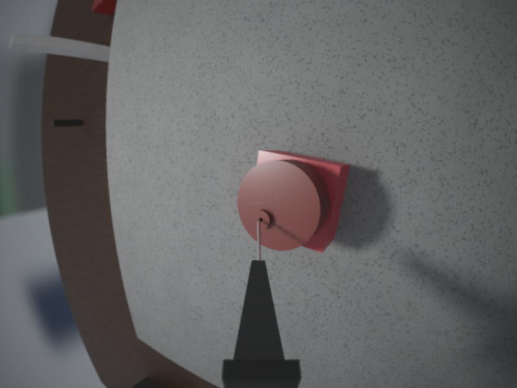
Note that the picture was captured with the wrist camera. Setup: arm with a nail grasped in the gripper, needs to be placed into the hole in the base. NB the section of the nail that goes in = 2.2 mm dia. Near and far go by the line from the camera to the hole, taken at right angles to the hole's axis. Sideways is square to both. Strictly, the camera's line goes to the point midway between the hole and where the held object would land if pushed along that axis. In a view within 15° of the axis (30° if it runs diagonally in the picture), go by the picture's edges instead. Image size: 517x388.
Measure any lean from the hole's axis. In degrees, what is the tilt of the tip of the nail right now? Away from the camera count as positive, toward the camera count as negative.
+19°
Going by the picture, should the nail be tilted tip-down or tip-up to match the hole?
tip-down
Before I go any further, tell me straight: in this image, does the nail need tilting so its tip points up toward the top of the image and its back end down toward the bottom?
No
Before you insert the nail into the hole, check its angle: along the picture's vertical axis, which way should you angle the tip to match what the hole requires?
Down
